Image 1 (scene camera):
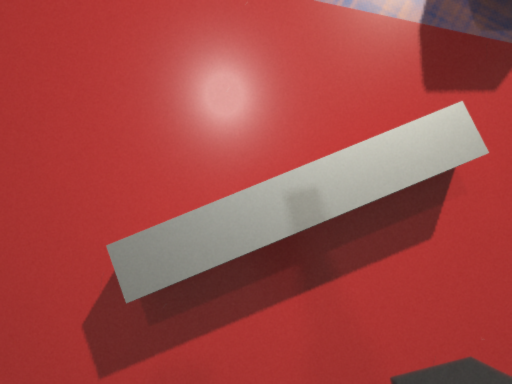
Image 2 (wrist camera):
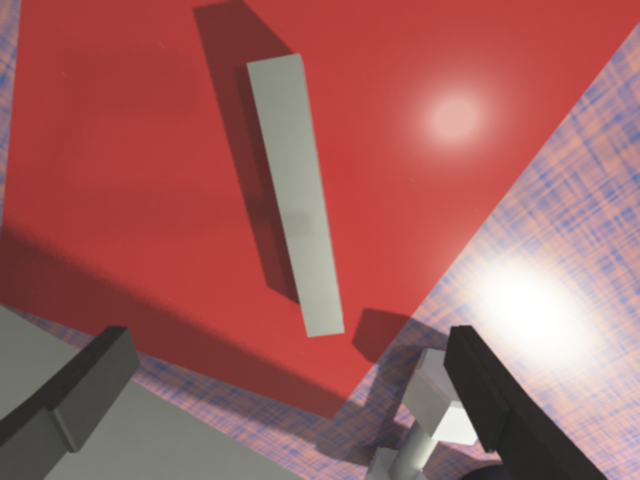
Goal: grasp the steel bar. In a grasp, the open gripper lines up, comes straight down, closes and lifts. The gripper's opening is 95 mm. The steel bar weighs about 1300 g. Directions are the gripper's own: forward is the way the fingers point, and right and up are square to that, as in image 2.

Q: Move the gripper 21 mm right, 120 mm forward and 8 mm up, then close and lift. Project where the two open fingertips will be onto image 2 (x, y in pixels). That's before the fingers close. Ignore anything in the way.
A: (267, 204) and (410, 203)

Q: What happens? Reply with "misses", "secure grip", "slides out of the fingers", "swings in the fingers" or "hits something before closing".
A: secure grip

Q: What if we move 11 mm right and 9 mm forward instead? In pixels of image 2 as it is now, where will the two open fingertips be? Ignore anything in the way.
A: (183, 325) and (467, 324)

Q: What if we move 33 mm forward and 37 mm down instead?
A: (197, 355) and (405, 355)

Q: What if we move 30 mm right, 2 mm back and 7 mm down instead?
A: (234, 367) and (542, 367)
